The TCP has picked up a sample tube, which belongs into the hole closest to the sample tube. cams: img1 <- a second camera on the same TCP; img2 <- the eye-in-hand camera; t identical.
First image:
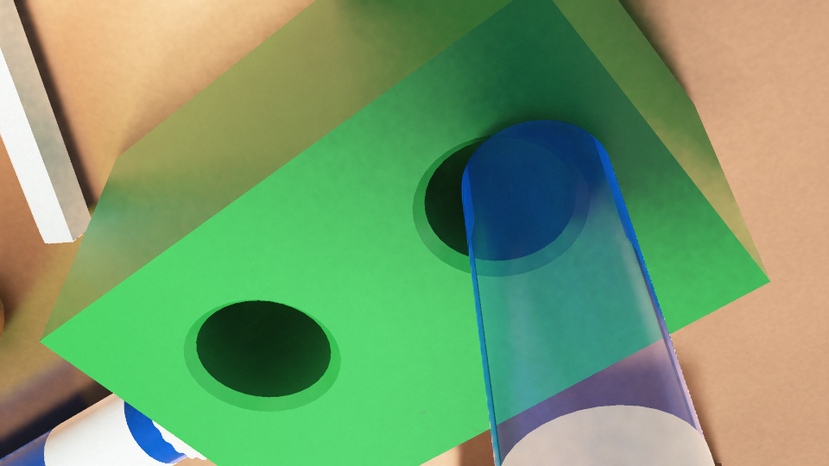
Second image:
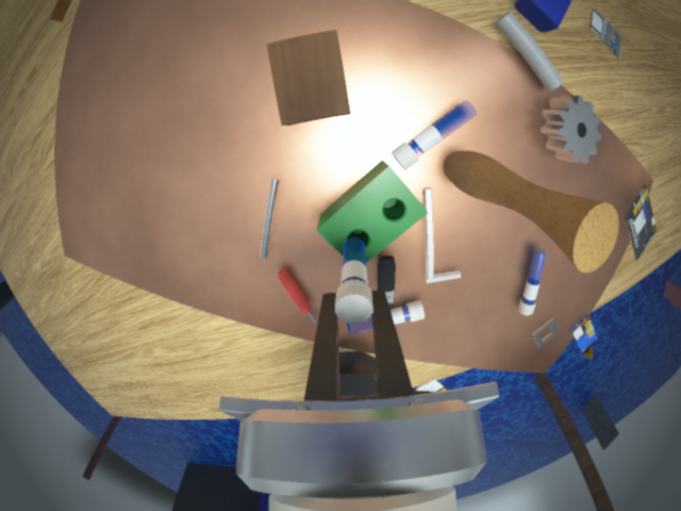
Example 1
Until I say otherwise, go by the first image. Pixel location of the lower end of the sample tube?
(535, 178)

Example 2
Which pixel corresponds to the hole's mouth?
(500, 209)

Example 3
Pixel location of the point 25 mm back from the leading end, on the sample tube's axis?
(586, 401)

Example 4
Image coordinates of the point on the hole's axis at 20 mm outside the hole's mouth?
(520, 378)

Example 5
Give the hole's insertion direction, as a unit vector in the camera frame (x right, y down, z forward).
[0.00, -0.62, 0.79]

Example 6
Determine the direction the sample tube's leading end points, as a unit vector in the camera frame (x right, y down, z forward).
[-0.03, -0.62, 0.79]

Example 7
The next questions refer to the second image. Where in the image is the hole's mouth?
(358, 240)

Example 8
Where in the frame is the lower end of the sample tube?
(354, 246)

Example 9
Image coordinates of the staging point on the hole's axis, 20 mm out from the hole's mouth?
(360, 255)

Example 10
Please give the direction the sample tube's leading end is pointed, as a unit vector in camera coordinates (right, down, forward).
[0.05, -0.44, 0.90]

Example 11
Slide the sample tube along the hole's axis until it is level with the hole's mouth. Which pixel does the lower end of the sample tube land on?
(354, 246)

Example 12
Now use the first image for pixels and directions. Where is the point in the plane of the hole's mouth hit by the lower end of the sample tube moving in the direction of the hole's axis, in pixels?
(535, 175)

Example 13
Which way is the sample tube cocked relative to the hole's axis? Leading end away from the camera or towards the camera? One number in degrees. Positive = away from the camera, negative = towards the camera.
-0.4

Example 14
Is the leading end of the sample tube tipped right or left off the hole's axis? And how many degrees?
left, 1.9 deg

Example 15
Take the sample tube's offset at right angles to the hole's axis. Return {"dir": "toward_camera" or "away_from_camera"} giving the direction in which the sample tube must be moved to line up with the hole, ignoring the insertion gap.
{"dir": "away_from_camera"}
